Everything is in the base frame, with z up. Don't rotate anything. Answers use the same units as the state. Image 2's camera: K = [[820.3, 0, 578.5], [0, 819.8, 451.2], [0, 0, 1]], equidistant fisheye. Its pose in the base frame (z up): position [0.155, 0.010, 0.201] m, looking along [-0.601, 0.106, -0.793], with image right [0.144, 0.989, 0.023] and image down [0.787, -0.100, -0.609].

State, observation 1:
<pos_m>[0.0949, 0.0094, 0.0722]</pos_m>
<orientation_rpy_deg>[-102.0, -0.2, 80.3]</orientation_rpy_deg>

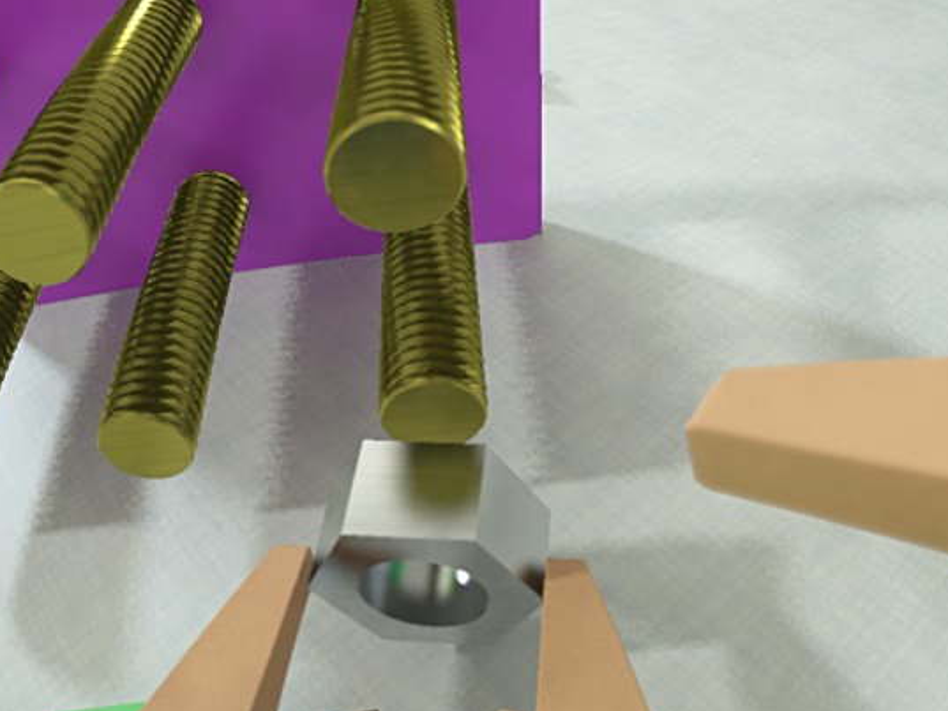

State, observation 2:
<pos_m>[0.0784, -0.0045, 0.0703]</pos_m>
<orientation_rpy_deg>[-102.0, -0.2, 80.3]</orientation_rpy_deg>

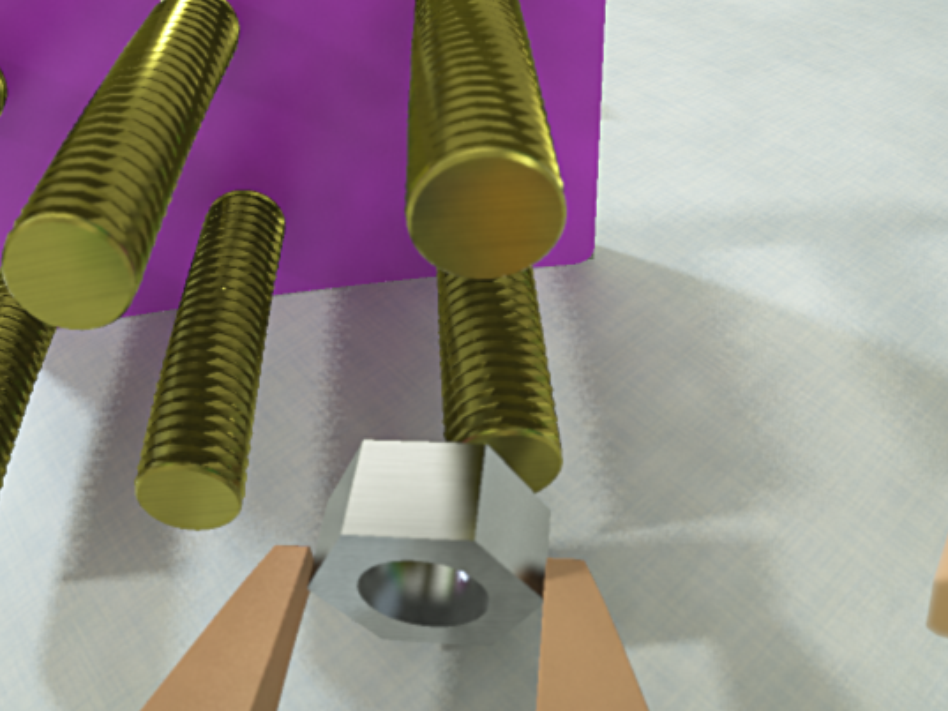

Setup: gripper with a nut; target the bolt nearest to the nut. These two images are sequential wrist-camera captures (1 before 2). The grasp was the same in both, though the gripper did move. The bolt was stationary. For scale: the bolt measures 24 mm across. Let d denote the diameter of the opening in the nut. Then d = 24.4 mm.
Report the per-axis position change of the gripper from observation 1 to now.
[-0.0165, -0.0139, -0.0019]
